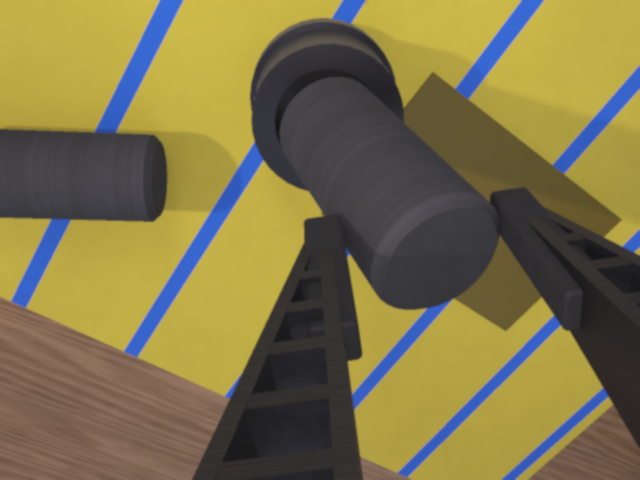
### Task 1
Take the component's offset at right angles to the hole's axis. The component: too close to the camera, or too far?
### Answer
Too close

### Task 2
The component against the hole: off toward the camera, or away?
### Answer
toward the camera

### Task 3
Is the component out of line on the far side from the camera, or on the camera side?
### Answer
On the camera side, 1 mm.

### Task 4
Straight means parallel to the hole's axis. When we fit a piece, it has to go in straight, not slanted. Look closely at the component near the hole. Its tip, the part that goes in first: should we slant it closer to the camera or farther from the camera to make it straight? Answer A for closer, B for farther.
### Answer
B

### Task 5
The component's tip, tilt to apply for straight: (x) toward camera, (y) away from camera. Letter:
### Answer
y

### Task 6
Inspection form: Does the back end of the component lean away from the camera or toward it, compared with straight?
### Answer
The back end leans 12.6° away from the camera.

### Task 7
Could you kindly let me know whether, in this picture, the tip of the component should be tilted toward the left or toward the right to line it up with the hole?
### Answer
The tip should be tilted toward the right.

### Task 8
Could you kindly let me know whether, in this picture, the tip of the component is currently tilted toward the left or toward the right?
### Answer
The tip is tilted toward the left.

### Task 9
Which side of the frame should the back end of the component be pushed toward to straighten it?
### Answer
Left
